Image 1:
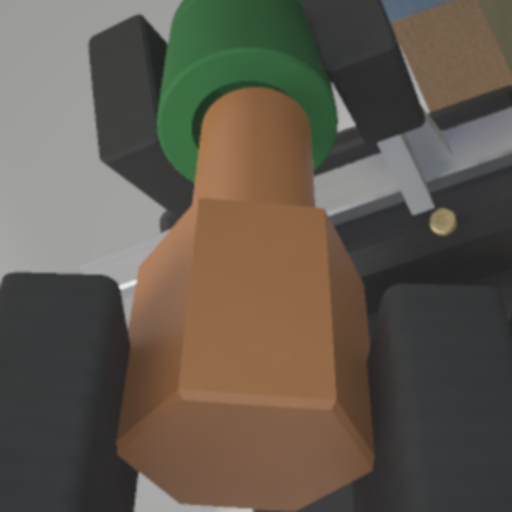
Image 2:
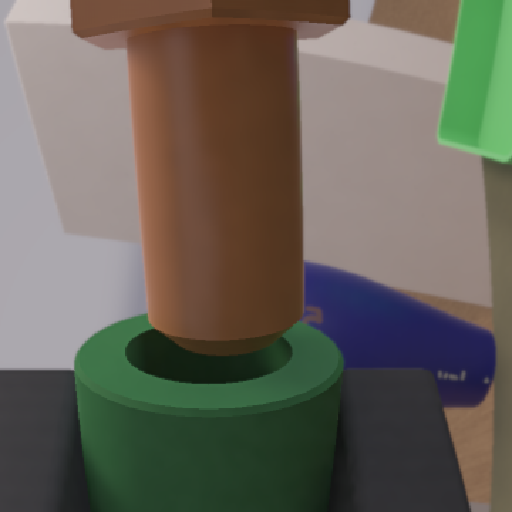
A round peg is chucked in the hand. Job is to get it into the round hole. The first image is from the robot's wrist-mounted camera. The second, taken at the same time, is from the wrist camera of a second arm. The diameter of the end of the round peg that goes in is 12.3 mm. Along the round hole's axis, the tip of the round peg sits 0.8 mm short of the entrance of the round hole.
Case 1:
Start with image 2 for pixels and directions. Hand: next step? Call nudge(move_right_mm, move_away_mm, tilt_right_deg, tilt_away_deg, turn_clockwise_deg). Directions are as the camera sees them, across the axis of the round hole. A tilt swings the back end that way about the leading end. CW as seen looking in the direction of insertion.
nudge(-1.5, -0.9, 3, 1, 0)
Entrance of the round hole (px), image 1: (247, 129)
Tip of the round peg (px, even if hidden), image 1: (256, 122)
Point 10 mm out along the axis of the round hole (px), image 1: (249, 182)
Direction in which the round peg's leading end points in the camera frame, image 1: [0.03, -0.74, 0.67]
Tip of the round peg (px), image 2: (227, 334)
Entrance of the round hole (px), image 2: (208, 348)
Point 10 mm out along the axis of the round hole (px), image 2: (208, 223)
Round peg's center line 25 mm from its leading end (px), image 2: (210, 12)
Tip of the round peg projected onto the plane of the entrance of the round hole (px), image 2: (227, 343)
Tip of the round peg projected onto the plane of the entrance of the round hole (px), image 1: (256, 118)
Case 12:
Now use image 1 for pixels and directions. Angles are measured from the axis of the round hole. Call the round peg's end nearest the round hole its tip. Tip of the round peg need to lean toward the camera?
No
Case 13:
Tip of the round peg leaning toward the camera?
Yes
